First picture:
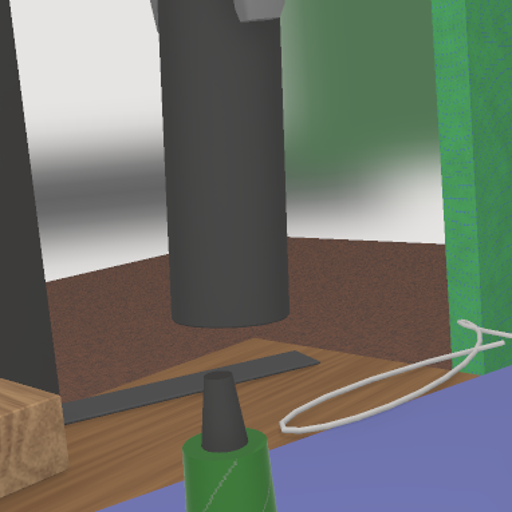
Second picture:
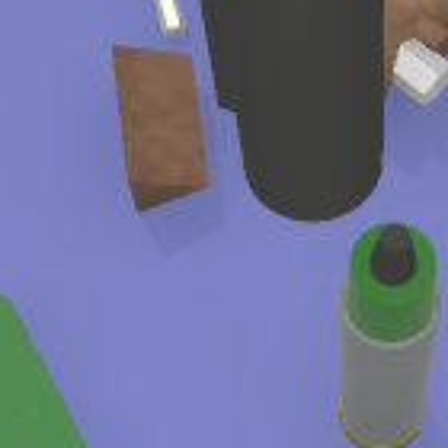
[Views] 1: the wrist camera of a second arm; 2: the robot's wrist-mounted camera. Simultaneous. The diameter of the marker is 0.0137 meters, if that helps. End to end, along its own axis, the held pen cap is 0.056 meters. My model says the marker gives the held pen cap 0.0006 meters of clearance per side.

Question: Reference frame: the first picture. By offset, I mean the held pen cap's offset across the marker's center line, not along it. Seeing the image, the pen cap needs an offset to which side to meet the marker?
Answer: The left
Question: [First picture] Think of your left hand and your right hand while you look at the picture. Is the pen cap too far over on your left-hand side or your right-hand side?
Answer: It's too far over on the right-hand side.
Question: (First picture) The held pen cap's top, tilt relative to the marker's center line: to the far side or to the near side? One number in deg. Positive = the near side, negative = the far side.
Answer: -3
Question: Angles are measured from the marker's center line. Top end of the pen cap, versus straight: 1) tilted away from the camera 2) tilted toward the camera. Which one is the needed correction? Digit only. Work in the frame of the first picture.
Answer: 2
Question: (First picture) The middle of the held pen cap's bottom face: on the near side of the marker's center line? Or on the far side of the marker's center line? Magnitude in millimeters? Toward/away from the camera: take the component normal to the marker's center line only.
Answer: 14.1 mm to the far side
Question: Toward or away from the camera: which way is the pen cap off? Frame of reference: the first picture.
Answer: Away from the camera
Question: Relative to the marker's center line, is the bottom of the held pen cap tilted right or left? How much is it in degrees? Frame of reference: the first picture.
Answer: 3 degrees left
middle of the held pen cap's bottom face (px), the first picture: (230, 317)
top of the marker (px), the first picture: (218, 375)
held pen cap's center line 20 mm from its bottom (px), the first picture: (226, 191)
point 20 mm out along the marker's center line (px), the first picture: (204, 237)
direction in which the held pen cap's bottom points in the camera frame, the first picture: [0.03, 1.00, 0.09]
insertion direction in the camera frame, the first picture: [0.09, 0.99, 0.14]
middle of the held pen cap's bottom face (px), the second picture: (313, 160)
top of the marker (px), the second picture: (395, 237)
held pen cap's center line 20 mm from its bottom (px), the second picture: (307, 84)
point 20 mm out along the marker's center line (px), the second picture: (400, 180)
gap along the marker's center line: 4.9 mm
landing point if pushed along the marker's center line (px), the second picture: (313, 174)
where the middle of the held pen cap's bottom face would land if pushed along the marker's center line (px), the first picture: (233, 346)
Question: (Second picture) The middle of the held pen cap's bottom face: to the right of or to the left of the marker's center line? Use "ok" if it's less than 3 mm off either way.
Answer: left
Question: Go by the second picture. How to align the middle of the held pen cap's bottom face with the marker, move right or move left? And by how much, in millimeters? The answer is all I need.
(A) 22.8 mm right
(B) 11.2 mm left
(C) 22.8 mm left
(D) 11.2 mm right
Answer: D
